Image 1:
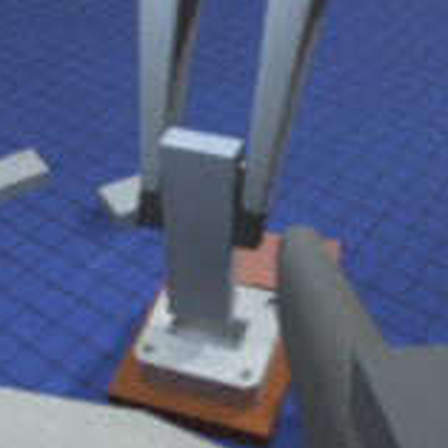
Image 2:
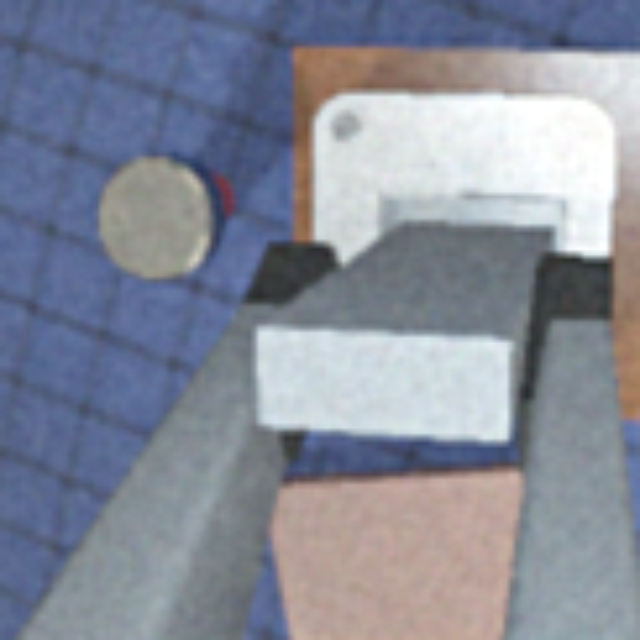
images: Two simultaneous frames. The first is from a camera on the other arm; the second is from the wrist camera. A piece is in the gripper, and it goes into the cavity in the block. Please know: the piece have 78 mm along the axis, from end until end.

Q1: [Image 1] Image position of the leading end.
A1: x=201, y=311
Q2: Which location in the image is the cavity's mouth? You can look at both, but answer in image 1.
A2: x=206, y=326
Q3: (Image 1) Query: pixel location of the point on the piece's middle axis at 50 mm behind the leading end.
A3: x=201, y=210
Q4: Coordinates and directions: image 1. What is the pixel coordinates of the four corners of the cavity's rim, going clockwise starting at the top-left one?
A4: x=177, y=305, x=247, y=321, x=237, y=348, x=164, y=330
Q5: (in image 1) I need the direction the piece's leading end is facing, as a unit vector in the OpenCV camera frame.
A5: [-0.02, 0.77, 0.64]
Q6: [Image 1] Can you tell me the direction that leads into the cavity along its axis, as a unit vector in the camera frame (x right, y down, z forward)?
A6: [-0.02, 0.77, 0.64]
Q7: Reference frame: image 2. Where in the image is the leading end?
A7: x=478, y=253
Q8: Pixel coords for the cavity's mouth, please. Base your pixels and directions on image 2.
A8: x=471, y=243
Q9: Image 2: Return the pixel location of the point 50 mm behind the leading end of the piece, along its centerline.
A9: x=428, y=320
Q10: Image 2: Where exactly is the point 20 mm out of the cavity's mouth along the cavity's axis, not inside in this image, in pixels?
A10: x=454, y=264
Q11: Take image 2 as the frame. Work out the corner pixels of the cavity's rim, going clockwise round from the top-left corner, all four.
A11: x=385, y=196, x=561, y=203, x=558, y=291, x=384, y=283
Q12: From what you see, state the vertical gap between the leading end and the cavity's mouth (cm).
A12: 0.7 cm
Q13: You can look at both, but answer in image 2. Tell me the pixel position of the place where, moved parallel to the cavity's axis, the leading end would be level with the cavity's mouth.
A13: x=483, y=246
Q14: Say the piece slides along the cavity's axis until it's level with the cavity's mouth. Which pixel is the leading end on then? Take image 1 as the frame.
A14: x=201, y=324
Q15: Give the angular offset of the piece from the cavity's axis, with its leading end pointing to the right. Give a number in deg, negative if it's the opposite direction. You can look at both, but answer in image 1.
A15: 0
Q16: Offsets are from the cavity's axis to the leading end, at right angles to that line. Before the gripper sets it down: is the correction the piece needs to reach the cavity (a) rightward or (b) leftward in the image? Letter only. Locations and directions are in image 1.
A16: a
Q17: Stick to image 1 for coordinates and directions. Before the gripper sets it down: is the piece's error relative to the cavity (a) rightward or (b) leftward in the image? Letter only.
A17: b
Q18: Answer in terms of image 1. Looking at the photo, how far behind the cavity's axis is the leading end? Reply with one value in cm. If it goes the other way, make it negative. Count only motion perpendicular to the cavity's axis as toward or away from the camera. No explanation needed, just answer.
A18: 0.1
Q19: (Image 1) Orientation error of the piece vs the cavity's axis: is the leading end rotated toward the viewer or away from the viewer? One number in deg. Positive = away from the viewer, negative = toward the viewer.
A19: 0
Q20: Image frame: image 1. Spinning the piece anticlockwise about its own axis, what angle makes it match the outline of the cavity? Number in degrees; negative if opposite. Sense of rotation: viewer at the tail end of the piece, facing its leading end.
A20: 0
